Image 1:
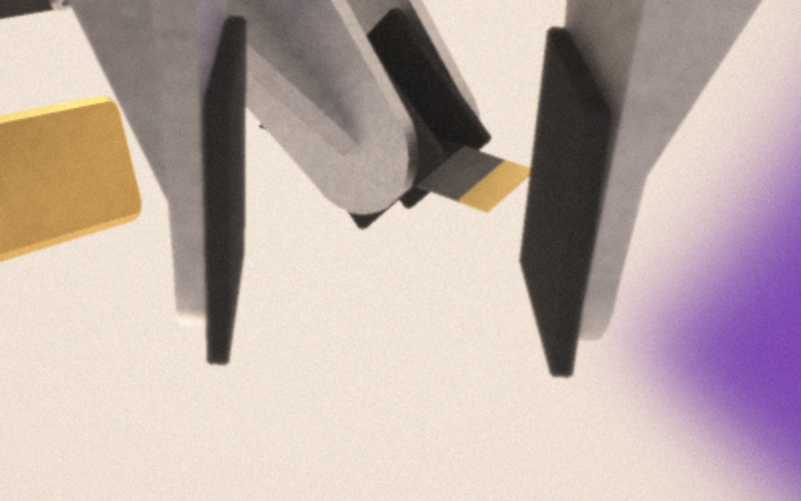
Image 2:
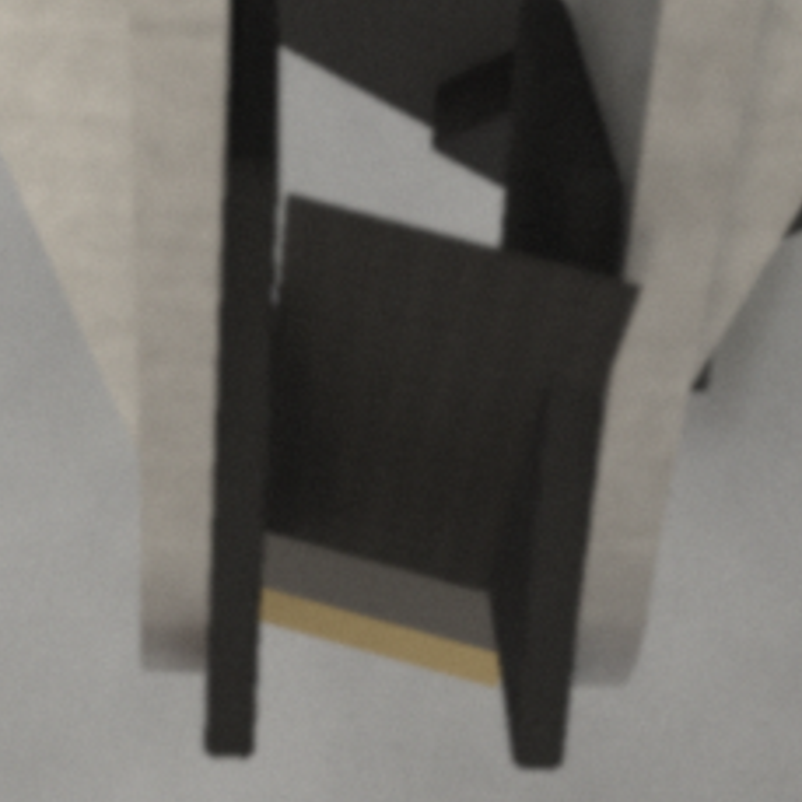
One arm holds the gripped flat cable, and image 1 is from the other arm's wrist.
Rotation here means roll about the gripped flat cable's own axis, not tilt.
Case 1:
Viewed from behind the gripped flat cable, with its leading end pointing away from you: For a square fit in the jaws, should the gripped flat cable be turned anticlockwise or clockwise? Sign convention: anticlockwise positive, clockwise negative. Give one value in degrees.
14
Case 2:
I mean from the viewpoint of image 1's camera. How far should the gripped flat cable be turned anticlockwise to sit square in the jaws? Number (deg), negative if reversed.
-14
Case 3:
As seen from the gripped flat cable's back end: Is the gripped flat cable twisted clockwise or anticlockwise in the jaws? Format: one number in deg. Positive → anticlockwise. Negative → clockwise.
-14
